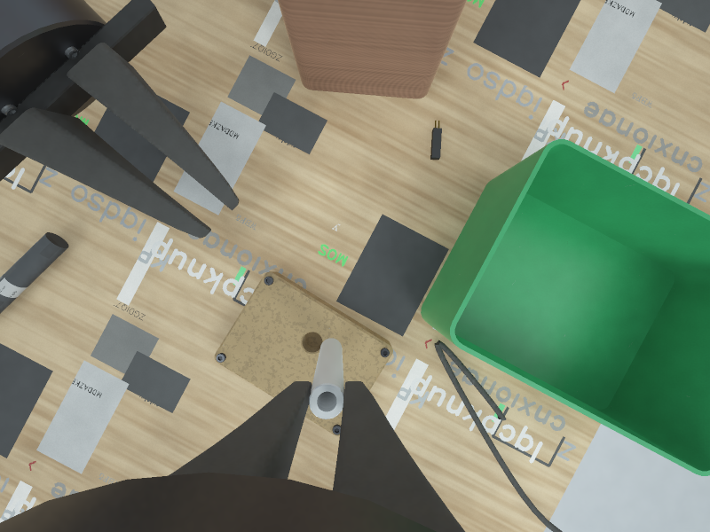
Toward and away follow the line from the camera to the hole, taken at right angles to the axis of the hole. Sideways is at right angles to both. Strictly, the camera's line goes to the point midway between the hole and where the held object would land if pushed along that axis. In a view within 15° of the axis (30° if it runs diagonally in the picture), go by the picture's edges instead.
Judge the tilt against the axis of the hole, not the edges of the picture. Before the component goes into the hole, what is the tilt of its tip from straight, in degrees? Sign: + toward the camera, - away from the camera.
-2°

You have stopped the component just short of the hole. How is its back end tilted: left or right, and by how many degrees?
Right, 3°

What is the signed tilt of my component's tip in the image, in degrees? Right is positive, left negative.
-3°

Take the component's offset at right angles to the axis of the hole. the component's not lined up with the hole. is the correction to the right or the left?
to the left

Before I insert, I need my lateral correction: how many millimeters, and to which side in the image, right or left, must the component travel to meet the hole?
13 mm, left

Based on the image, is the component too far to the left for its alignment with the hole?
No
